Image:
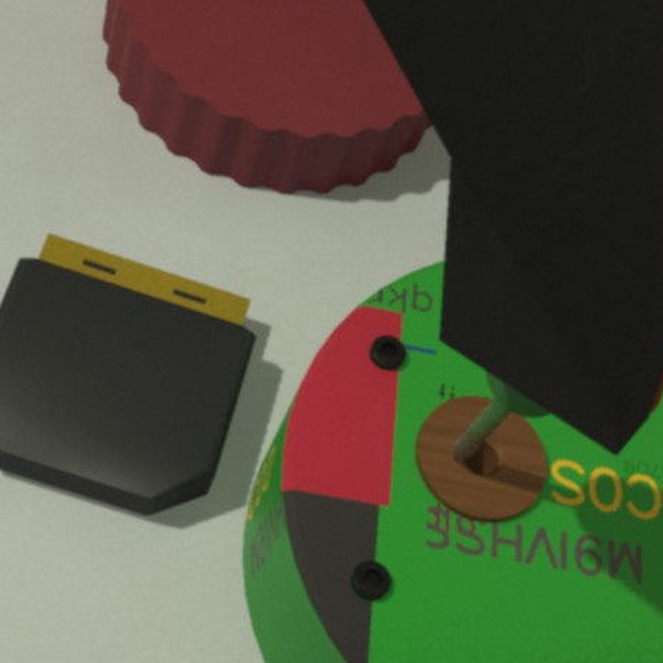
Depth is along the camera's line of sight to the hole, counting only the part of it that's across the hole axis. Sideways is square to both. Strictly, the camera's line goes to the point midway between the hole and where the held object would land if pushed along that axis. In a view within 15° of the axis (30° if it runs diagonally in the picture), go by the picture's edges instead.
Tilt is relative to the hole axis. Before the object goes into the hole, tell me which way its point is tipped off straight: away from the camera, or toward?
Away
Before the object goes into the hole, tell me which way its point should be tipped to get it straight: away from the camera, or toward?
Toward
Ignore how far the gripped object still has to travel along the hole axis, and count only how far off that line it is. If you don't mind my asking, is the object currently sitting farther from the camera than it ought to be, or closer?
closer
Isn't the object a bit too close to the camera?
Yes
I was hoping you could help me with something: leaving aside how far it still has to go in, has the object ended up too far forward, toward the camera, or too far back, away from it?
forward
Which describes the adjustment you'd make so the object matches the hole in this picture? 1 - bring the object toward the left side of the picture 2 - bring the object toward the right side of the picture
2
